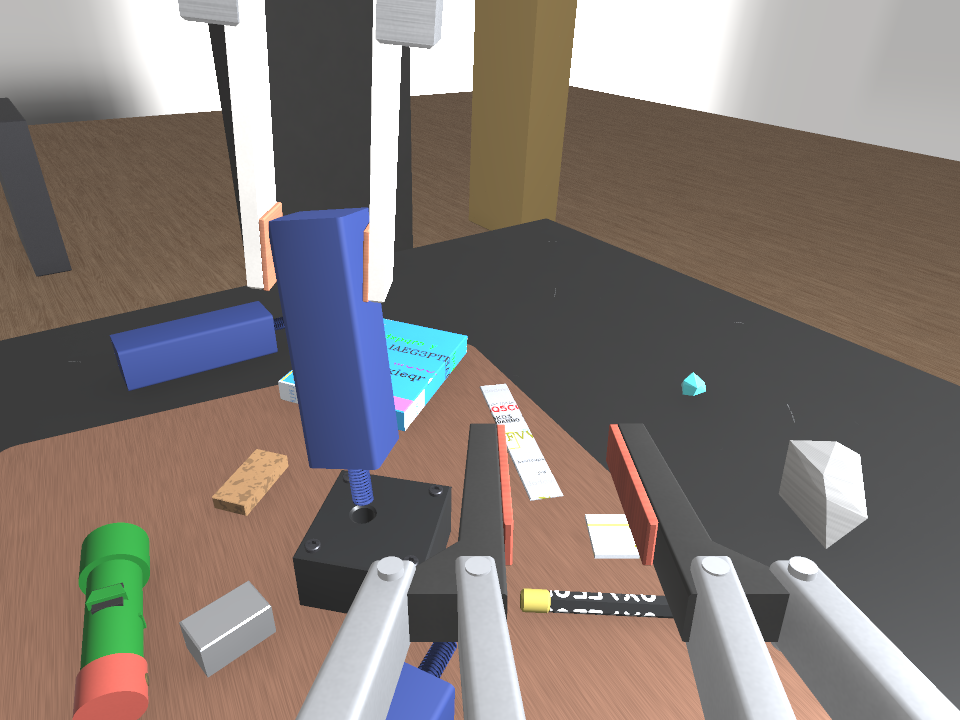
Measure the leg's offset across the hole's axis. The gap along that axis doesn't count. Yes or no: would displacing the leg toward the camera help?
No
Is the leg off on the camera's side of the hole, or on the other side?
the camera's side
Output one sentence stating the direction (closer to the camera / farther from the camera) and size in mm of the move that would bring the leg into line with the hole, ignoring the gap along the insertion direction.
Move it 2.5 mm farther from the camera.
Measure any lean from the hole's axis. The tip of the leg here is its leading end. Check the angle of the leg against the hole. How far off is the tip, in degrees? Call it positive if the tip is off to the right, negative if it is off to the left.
+4°
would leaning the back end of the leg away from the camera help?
no
